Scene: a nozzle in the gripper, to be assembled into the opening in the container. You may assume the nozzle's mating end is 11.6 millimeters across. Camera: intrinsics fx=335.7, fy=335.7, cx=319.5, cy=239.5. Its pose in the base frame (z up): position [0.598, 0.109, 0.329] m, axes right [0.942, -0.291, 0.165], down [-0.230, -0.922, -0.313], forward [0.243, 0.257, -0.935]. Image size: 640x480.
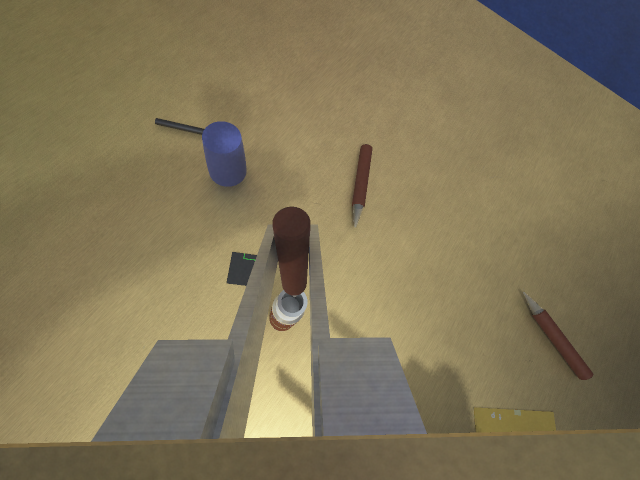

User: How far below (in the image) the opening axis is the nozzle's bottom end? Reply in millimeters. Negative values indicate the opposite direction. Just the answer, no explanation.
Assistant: -3.8
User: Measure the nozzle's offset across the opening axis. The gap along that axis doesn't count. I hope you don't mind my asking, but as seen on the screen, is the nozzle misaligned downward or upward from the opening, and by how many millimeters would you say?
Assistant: Upward, 3.8 mm
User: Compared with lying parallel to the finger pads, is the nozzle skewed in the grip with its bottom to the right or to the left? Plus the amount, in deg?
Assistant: 1° left
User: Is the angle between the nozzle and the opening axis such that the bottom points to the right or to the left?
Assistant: right
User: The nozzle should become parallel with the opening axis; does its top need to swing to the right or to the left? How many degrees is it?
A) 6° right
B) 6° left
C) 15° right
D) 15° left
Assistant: A
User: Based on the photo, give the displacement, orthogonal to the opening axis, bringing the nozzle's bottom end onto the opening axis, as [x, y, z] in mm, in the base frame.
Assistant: [-2.4, -3.2, 0.0]
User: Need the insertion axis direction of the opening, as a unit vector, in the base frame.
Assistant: [0.00, 0.00, -1.00]
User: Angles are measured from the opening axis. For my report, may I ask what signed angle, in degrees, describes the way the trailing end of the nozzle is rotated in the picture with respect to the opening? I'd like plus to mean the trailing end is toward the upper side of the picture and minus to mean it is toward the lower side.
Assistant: +6°
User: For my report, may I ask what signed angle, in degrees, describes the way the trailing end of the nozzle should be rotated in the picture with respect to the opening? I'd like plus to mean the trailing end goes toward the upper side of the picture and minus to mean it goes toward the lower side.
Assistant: -6°
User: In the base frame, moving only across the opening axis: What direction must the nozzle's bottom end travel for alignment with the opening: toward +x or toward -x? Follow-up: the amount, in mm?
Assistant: 2.4 mm -x
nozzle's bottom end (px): (294, 295)
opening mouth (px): (292, 301)
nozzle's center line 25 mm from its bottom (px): (294, 283)
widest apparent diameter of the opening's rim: 22 px
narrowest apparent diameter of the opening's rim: 22 px
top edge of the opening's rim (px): (292, 290)
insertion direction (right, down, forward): [-0.17, 0.31, 0.94]
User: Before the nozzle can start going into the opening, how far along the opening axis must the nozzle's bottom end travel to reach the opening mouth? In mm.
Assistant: Hard to tell when looking along the axis: roughly 0 to 15 mm. A look from the side would settle it.
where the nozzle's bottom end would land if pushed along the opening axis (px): (294, 295)
